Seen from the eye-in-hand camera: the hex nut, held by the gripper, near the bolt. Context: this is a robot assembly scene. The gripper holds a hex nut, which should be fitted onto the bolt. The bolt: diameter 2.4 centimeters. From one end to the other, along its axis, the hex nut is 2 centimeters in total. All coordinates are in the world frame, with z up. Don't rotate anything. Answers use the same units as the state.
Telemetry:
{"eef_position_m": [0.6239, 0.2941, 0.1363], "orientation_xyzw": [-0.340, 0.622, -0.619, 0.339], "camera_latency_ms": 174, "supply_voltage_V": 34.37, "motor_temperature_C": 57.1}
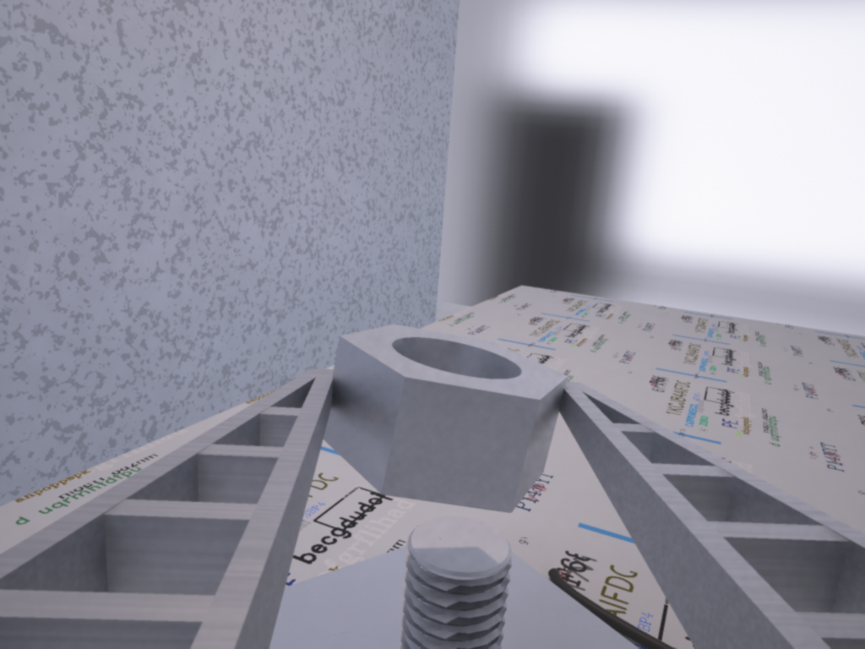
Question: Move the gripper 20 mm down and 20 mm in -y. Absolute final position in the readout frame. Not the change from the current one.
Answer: [0.6239, 0.2741, 0.1163]
